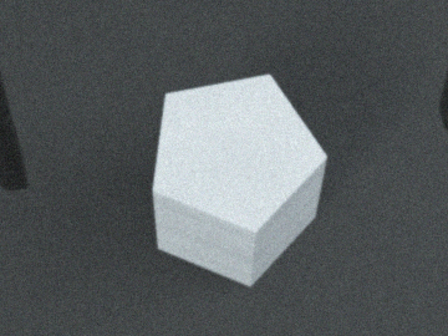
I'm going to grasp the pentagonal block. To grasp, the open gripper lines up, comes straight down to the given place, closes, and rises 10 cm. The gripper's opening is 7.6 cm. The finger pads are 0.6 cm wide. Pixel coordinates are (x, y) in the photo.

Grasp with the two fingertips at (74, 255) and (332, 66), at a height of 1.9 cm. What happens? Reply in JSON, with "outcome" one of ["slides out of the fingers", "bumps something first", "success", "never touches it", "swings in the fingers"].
{"outcome": "success"}
